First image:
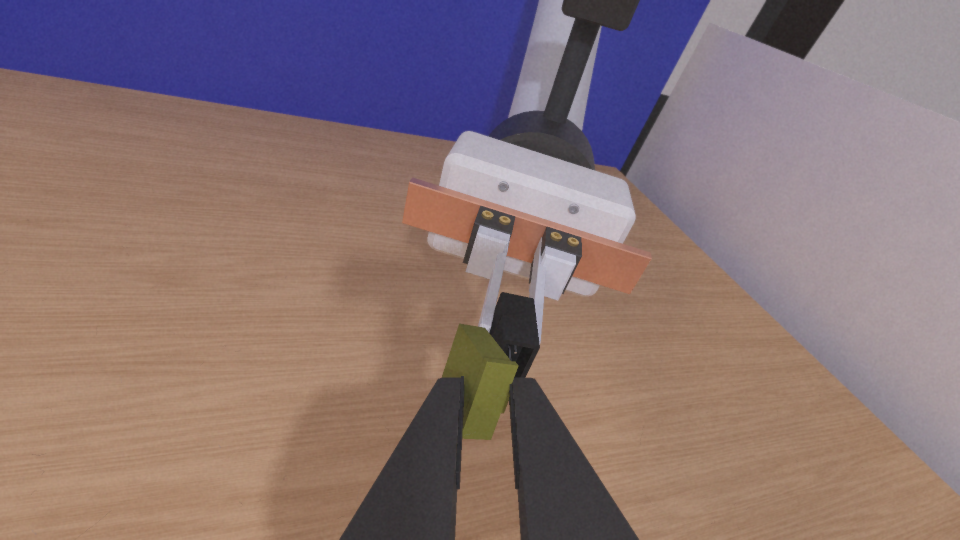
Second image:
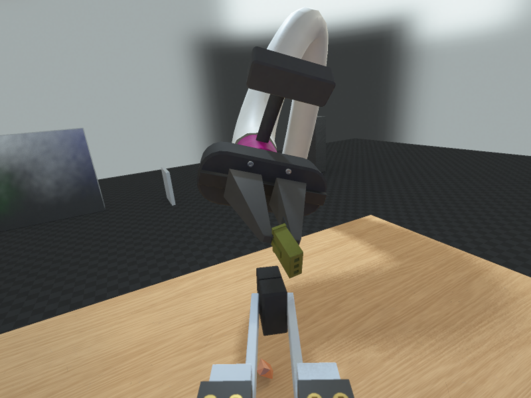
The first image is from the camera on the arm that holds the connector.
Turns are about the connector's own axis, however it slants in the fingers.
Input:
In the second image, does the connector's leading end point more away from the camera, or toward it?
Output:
toward
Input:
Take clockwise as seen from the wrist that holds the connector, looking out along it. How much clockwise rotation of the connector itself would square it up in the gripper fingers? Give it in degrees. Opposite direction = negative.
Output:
-19
